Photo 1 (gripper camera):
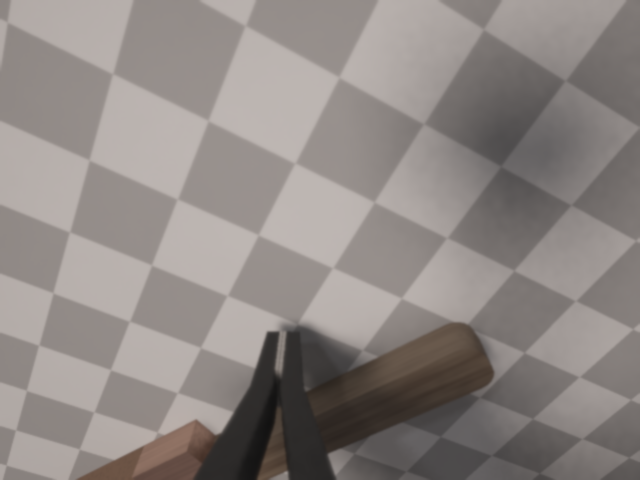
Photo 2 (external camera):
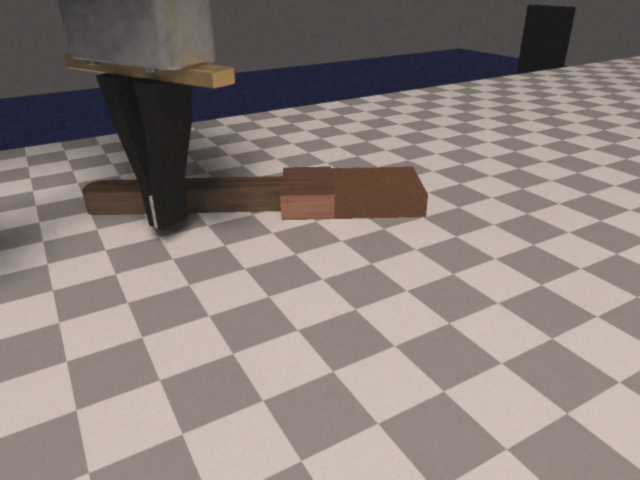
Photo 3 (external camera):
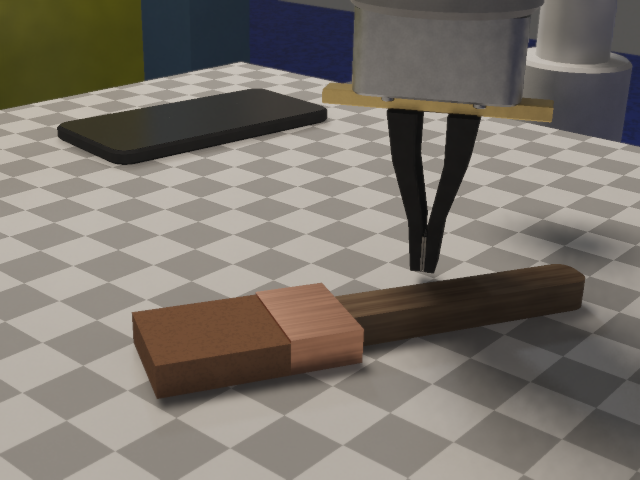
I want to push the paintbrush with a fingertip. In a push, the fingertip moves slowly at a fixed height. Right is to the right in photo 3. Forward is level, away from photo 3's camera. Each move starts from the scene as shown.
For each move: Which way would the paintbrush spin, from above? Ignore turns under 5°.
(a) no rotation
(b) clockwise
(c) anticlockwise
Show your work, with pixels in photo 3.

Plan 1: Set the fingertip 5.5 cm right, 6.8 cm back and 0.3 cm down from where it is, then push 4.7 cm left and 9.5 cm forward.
Center of mass: (342, 321)
Path: (605, 356) to (437, 245)
Looking along the push, its line passes 7.2 cm right of the center of mass.
Pushing on the right turns it counterclockwise.
Answer: c

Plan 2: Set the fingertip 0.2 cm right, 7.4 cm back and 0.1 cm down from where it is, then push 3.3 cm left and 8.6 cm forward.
Center of mass: (342, 321)
Path: (453, 357) to (347, 254)
Looking along the push, its line passes 2.5 cm right of the center of mass.
Pushing on the right turns it counterclockwise.
Answer: c

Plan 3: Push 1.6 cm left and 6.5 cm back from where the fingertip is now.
Center of mass: (342, 321)
Path: (424, 264) to (397, 340)
Looking along the push, its line passes 2.2 cm left of the center of mass.
Pushing on the left turns it clockwise.
Answer: b

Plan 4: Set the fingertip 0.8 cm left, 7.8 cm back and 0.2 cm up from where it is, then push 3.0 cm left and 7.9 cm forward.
Center of mass: (342, 321)
Path: (424, 355) to (329, 258)
Looking along the push, its line passes 1.4 cm right of the center of mass.
Pushing on the right turns it counterclockwise.
Answer: c

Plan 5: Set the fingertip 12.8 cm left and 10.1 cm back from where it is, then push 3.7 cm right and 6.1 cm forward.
Center of mass: (342, 321)
Path: (41, 389) to (187, 303)
Looking along the push, its line passes 5.4 cm left of the center of mass.
Pushing on the left turns it clockwise.
Answer: b
